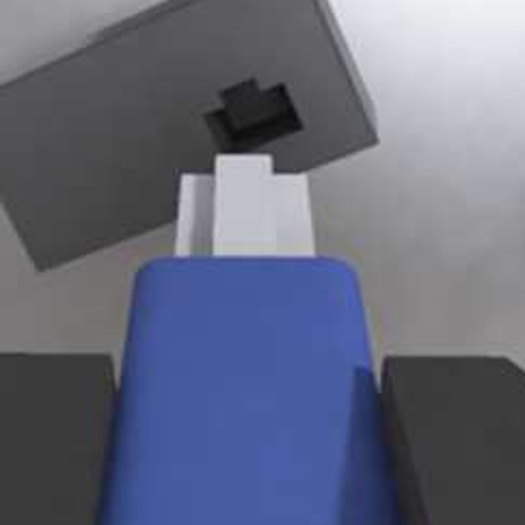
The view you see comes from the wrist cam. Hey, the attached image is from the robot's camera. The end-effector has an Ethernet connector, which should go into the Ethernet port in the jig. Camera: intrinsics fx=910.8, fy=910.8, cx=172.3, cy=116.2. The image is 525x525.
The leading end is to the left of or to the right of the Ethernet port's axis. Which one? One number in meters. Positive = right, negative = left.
0.0016

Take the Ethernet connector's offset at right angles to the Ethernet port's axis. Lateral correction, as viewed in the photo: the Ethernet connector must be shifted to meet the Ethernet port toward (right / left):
Left

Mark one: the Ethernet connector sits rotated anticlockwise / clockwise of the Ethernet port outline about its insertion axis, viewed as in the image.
clockwise

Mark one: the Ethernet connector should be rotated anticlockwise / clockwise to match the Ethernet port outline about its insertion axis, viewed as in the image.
anticlockwise

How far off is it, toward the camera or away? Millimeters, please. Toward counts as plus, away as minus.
+3.8 mm

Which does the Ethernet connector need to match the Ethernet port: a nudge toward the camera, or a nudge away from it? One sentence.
It needs a nudge away from the camera.

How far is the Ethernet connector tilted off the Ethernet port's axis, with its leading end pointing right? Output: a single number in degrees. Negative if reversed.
-10

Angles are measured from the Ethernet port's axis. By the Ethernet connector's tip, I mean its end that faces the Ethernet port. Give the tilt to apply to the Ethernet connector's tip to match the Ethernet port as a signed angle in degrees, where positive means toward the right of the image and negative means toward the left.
+10°

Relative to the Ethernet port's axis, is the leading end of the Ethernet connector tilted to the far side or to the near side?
Near side

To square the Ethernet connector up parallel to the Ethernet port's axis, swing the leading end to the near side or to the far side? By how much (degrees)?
13° to the far side

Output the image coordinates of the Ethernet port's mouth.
(253, 122)

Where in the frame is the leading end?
(244, 201)

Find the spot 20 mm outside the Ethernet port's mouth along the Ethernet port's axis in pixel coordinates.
(238, 169)

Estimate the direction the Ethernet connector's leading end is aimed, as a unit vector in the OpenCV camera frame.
[0.06, -0.51, 0.86]

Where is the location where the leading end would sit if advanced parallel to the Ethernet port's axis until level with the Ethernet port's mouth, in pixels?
(271, 99)

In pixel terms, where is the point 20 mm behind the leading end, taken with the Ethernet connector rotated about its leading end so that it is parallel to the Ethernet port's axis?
(218, 296)

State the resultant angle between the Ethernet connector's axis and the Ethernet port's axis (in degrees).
16
